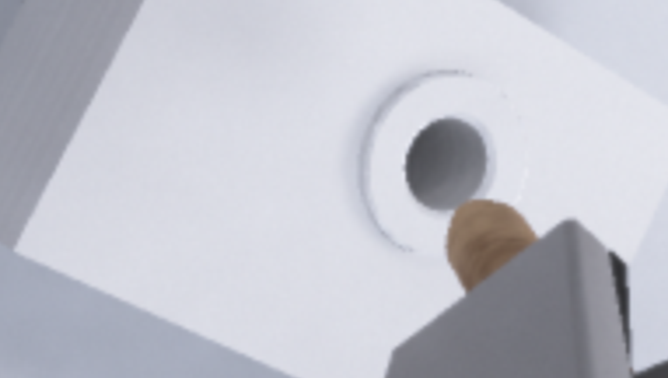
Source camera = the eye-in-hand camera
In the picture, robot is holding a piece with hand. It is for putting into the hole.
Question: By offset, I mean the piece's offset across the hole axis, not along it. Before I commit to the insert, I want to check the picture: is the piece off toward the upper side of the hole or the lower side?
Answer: It's off toward the lower side in the picture.

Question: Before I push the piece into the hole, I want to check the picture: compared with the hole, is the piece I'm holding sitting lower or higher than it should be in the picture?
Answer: lower

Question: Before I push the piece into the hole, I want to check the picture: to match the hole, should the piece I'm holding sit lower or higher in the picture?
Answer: higher

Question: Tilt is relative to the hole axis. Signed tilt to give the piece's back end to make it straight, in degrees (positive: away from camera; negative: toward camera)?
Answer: +16°

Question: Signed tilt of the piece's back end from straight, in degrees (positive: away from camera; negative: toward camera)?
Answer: -16°

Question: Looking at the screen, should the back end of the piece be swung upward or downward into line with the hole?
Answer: upward

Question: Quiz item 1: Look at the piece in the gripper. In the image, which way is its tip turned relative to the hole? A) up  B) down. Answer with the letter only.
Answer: A

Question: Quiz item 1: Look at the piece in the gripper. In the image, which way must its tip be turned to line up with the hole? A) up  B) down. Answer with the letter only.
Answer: B

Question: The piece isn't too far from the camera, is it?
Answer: No, it isn't.

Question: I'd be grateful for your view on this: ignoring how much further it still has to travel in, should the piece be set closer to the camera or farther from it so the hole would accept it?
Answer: farther
